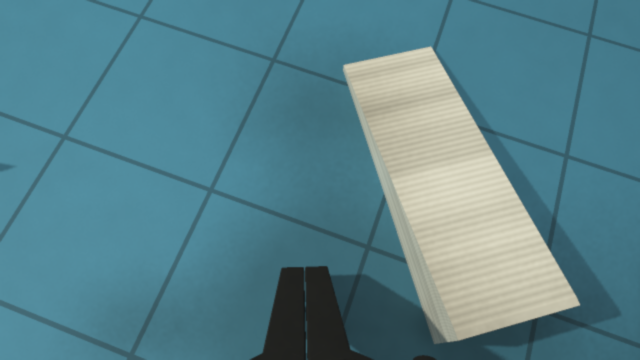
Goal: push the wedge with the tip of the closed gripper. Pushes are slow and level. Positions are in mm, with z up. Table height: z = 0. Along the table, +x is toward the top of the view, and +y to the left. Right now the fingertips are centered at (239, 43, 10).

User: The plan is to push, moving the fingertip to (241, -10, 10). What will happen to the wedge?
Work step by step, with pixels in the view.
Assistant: The push goes from (305, 287) to (489, 279).
In the view, it goes mostly right.
The center of mass is at (451, 208).
The push's line passes below the center of mass.
Pushing right, below the center of mass, turns it counterclockwise.
Answer: It slides, and turns counterclockwise by about 30° (seen from above).
